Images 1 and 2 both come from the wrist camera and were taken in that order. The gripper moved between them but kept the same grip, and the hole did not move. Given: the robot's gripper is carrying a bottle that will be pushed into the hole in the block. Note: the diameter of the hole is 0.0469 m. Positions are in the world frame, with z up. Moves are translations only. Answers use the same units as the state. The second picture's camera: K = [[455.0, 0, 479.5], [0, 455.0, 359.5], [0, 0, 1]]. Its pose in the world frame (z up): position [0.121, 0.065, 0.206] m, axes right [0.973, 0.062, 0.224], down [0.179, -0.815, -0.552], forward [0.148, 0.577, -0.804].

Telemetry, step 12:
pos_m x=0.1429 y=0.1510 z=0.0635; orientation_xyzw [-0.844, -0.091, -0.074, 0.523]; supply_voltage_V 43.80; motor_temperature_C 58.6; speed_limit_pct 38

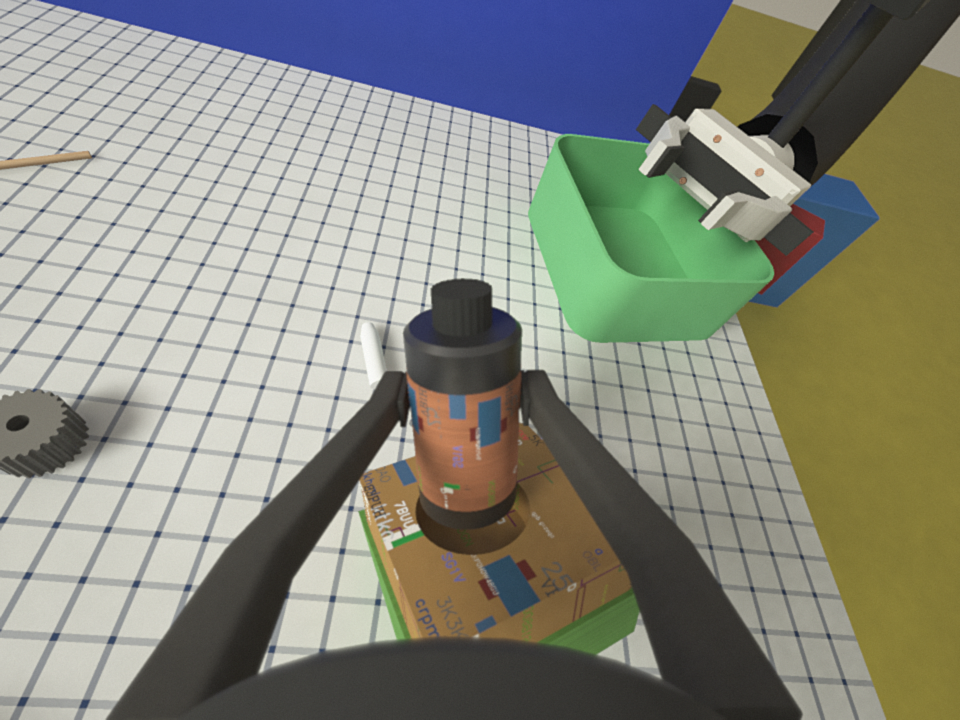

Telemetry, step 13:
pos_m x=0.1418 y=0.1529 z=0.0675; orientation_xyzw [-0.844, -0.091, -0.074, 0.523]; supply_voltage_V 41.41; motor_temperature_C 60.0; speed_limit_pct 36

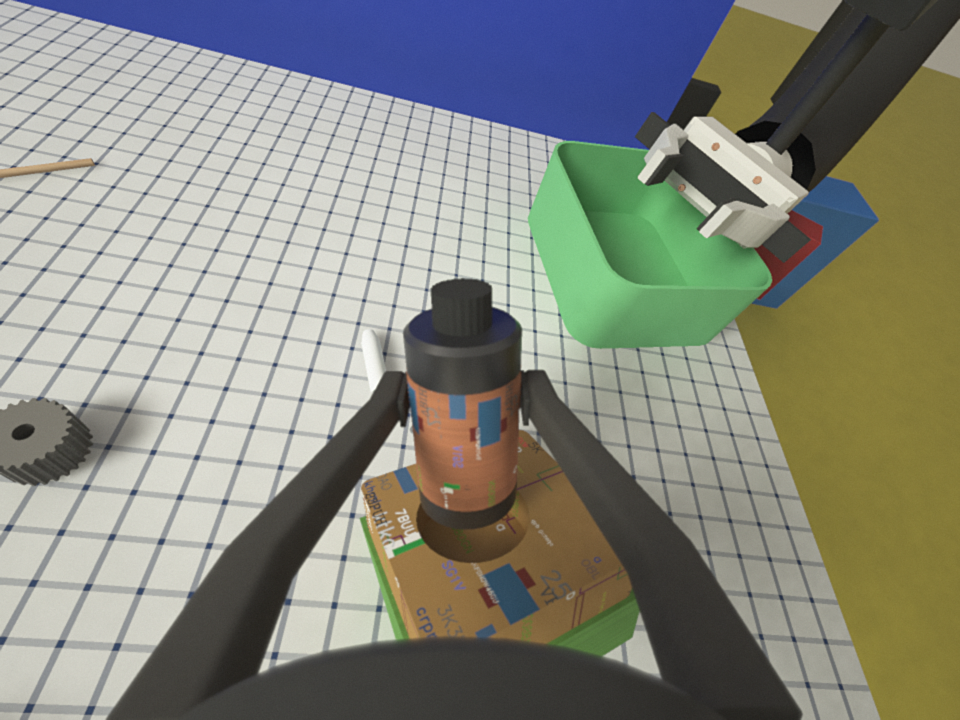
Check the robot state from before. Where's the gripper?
x=0.1418 y=0.1529 z=0.0675

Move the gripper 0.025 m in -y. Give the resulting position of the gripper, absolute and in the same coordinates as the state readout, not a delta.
x=0.1418 y=0.1279 z=0.0675
